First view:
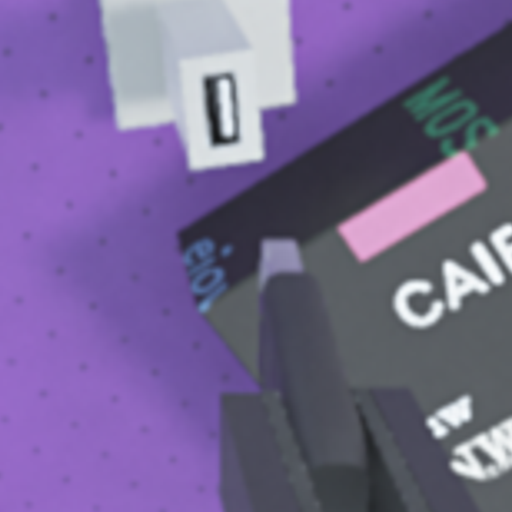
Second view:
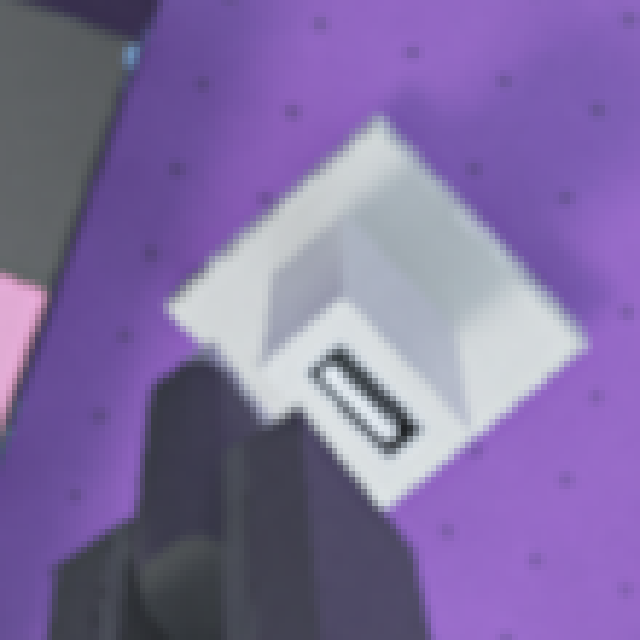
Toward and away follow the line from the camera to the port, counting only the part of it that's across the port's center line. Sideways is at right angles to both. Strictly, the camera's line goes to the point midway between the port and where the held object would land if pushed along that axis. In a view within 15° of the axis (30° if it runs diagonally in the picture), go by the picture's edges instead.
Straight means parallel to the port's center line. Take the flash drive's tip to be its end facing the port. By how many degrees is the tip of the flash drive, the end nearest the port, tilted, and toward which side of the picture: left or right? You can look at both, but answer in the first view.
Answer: 5.3° to the right
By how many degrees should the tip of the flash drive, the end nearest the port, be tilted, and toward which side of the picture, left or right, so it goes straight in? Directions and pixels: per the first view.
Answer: 5.3° to the left
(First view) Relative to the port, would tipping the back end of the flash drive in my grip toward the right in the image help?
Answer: Yes
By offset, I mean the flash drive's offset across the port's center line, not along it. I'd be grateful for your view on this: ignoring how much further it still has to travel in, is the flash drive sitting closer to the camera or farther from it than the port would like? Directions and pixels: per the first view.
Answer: farther
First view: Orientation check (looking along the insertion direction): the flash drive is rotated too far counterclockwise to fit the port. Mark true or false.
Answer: False
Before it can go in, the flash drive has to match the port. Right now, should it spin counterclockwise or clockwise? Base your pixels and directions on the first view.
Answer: counterclockwise
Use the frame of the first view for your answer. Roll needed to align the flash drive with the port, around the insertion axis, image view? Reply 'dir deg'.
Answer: ccw 6.8
